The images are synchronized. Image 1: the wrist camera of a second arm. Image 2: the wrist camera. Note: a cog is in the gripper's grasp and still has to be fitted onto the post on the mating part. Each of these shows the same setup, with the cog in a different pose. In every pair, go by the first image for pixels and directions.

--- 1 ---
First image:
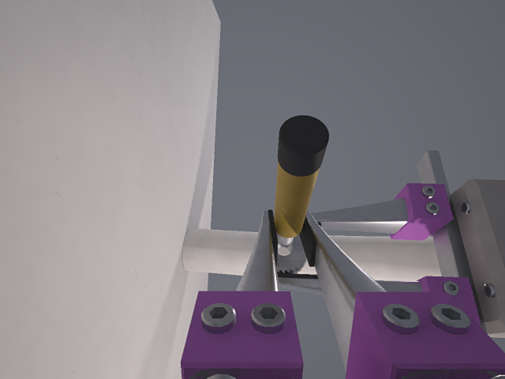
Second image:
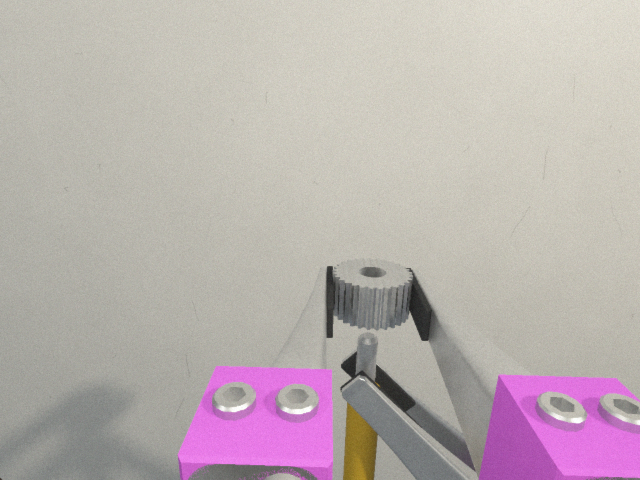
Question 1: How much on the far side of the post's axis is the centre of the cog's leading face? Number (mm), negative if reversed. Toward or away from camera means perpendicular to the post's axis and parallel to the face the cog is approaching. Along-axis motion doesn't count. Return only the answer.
0.0
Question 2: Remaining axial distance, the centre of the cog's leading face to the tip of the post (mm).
8.4 mm

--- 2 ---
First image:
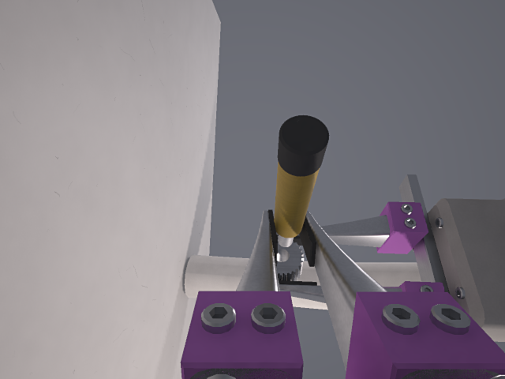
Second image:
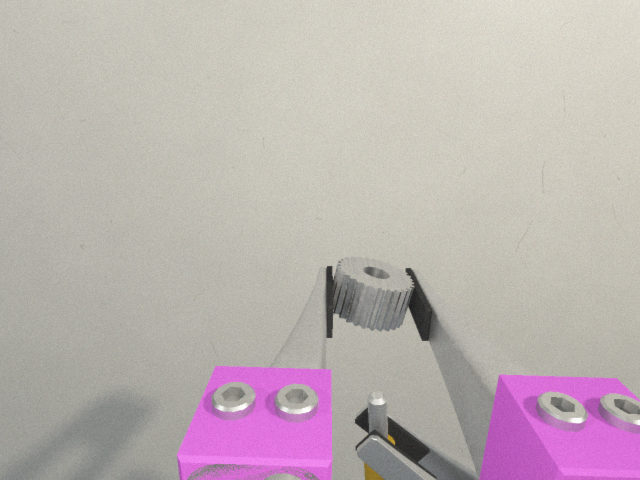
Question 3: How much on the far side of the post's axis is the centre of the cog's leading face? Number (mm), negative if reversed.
+2.4
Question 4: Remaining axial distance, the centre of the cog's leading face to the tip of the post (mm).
29.9 mm

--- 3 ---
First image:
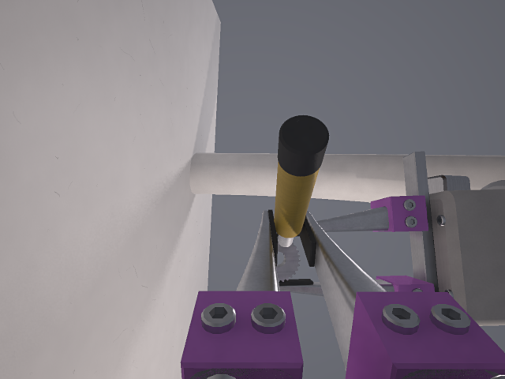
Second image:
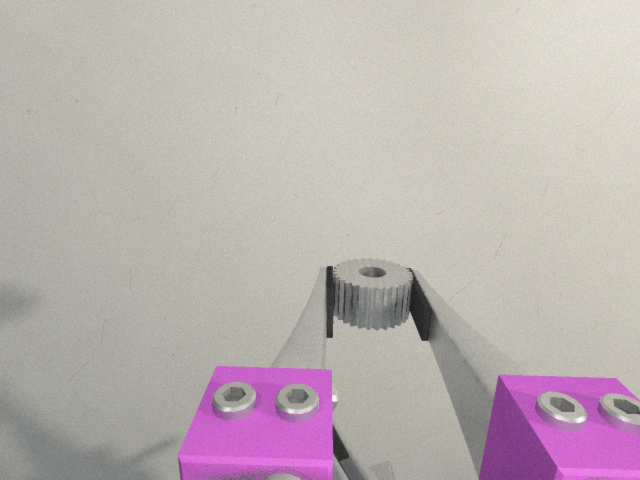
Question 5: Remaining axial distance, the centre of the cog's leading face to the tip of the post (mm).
28.9 mm

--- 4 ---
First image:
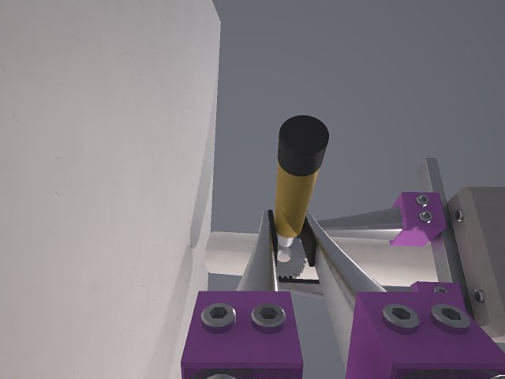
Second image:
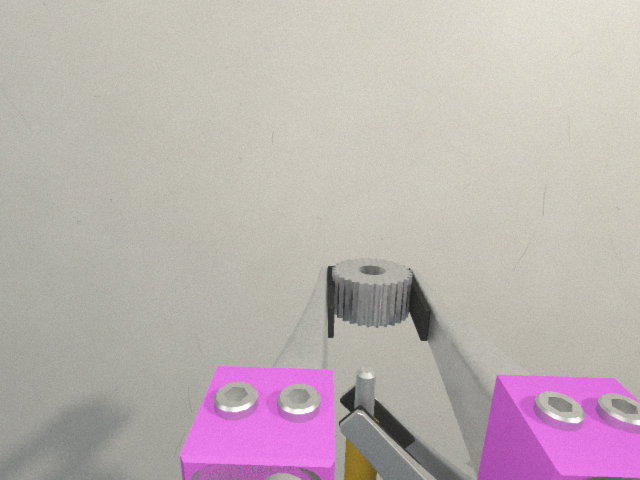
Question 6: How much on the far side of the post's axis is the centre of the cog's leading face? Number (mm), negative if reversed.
+0.2
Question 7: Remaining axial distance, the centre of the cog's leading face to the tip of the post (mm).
19.7 mm

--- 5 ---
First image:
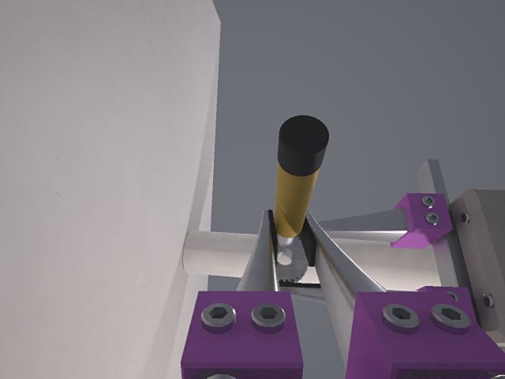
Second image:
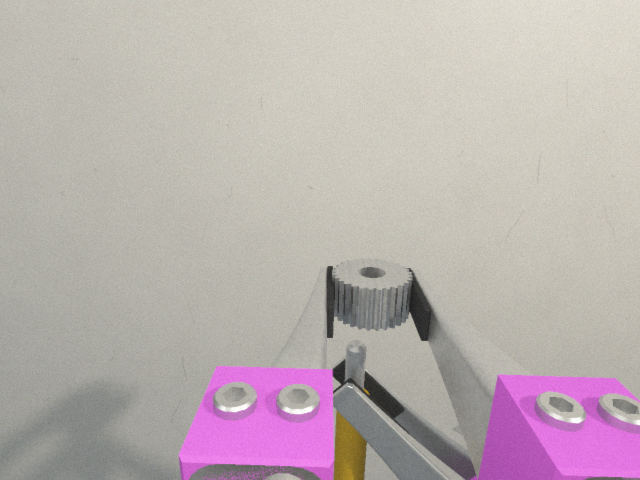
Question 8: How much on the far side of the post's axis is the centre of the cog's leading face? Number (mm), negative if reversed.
-3.1
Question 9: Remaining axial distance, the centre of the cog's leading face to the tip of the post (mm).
11.5 mm
